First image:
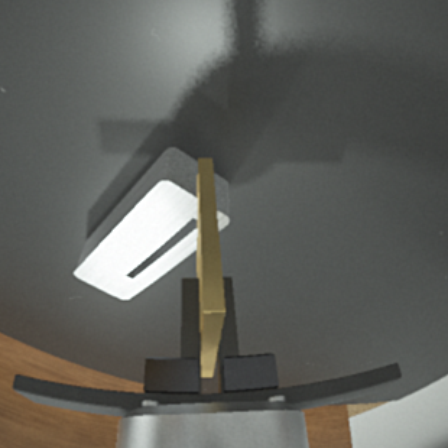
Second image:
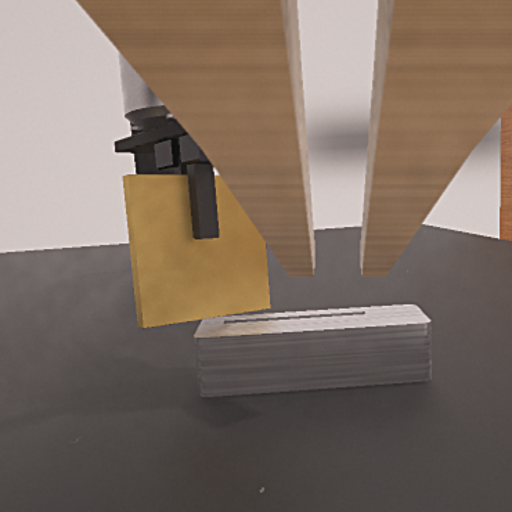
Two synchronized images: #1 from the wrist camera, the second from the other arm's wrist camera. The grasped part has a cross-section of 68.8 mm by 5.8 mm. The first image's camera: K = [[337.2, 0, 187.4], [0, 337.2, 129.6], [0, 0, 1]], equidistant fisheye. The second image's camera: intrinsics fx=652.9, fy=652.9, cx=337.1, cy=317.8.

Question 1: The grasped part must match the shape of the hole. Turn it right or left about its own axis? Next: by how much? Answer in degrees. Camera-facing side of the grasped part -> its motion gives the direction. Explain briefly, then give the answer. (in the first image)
Across its leading end, its midline runs from [197, 215] to [209, 215]
Matched to the hole, that would run from [198, 213] to [208, 218]
So it's rolled about 37° left
So: right, 37°
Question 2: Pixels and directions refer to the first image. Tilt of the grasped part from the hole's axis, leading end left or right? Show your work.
Leading end at [203, 215]
50 mm back along its center line: [207, 312]
If it were straight, that would be at [197, 308]
The difference has a component of 10.9 px right
At about 2.71 px/mm, that's 10.9 / 2.71 = 4.0 mm
Its tail end leans asin(4.0 / 50) = 5° that way, so its leading end points left
So: left
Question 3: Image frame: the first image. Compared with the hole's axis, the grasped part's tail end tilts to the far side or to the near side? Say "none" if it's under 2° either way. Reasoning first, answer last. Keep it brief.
If it were straight, the grasped part would be seen about 45° from end-on
It's seen about 48° from end-on
Its tail end leans 48 - 45 = 3° to the far side, so its leading end points to the near side
So: far side
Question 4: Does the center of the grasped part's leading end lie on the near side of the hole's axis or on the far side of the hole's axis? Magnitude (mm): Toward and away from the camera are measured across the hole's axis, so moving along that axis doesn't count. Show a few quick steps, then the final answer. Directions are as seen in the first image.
The first image: leading end at [203, 215], hole at [159, 252]
The second image: leading end at [208, 317], hole at [295, 317]
Let g be the gap along the axis, d the offset away from the first image's camera, and s the offset to the right in the first image
s ≈ 19.7 mm
In the first image it looks -20.7 mm out along the axis: 0.79 g + 0.62 d - 0.04 s = -20.7
In the second image it looks -41.3 mm across the axis (right is positive): 0.86 d - 0.52 s = -41.3
Solving: g = 3.1 mm, d = -36.1 mm
So: near side, 36.1 mm
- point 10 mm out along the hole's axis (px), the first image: [156, 267]
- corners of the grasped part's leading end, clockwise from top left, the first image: [197, 157], [212, 157], [207, 257], [196, 258]
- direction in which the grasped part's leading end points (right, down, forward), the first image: [0.00, -0.54, 0.84]
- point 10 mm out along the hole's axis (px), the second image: [293, 297]
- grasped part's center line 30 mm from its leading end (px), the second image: [202, 254]
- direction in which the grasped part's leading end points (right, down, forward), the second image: [0.06, 0.99, 0.14]
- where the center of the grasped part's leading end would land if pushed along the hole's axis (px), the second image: [209, 323]
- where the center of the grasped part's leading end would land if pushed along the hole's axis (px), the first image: [203, 211]
